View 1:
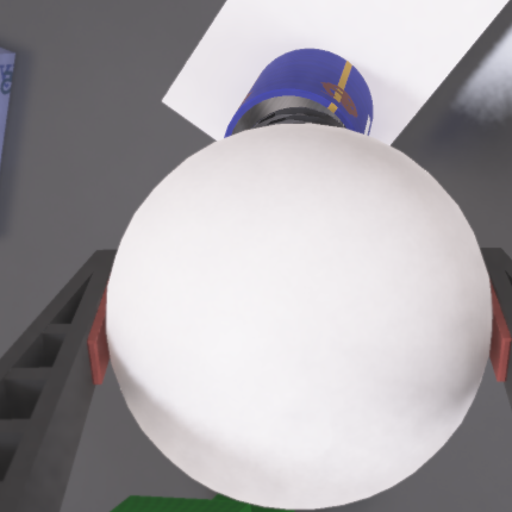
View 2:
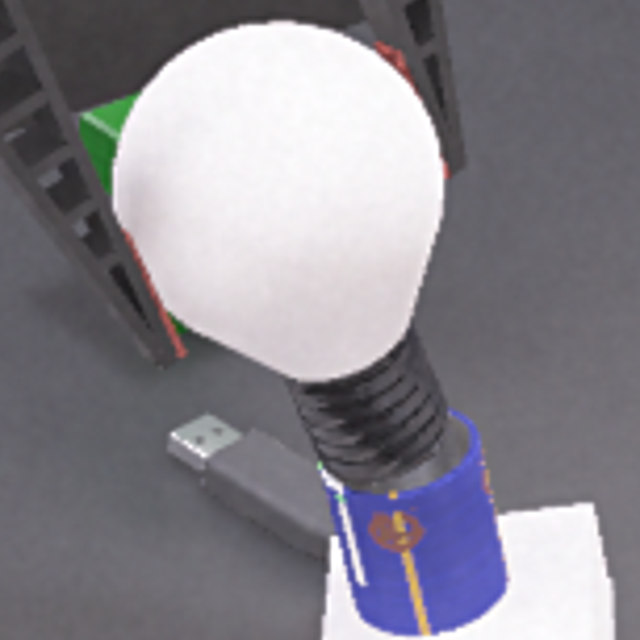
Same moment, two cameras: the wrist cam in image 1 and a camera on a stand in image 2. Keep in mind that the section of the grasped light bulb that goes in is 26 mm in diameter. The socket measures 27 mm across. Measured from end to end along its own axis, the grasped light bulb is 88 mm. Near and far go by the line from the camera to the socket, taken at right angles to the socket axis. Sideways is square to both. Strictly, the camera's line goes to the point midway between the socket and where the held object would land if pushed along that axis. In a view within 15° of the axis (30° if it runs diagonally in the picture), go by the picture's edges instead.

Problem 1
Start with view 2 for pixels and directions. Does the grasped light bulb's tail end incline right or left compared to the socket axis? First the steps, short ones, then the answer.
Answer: Leading end at (387, 441)
50 mm back along its center line: (295, 229)
If it were straight, that would be at (332, 212)
The difference has a component of 40.0 px left
At about 5.72 px/mm, that's 40.0 / 5.72 = 7.0 mm
Its tail end leans asin(7.0 / 50) = 8° that way, so its leading end points right
=> left
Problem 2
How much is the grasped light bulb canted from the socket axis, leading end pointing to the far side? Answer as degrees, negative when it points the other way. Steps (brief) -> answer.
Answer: If it were straight, the grasped light bulb would be seen about 56° from end-on
It's seen about 54° from end-on
Its tail end leans 56 - 54 = 2° to the near side, so its leading end points to the far side
=> 2
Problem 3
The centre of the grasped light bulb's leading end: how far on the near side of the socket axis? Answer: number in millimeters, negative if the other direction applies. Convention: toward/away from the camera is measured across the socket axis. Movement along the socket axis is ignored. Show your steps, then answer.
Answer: View 2: leading end at (387, 441), socket at (398, 450)
View 1: leading end at (298, 163), socket at (291, 158)
Let g be the gap along the axis, d the offset away from view 2's camera, and s the offset to the right in view 2
s ≈ -1.7 mm
In view 2 it looks 2.1 mm out along the axis: 0.83 g + 0.56 d = 2.1
In view 1 it looks 0.4 mm out along the axis: 0.38 g + 0.92 d - 0.06 s = 0.4
Solving: g = 3.2 mm, d = -1.0 mm
=> 1.0
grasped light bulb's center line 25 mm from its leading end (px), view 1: (298, 216)
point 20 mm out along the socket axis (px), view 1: (275, 196)
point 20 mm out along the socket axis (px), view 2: (377, 361)
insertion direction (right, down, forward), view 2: [0.25, 0.81, 0.54]
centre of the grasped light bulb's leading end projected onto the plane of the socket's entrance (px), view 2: (390, 455)
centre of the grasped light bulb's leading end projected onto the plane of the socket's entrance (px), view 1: (300, 158)
